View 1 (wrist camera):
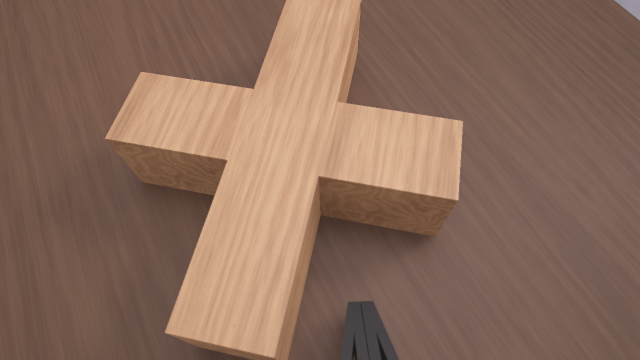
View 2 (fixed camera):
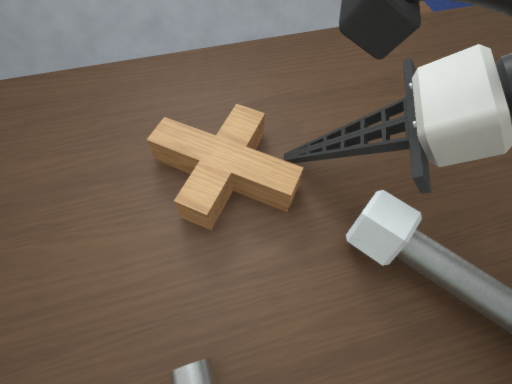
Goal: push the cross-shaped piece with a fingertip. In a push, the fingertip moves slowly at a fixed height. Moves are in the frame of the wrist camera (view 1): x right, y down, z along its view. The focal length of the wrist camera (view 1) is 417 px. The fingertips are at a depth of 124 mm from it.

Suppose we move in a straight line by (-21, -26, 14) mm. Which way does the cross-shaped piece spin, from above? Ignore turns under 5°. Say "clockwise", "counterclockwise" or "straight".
clockwise

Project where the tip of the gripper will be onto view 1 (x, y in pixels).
(291, 217)

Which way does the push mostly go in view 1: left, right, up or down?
up

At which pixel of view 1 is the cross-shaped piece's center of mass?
(288, 154)

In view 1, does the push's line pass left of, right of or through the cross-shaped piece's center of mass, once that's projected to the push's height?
Left of it
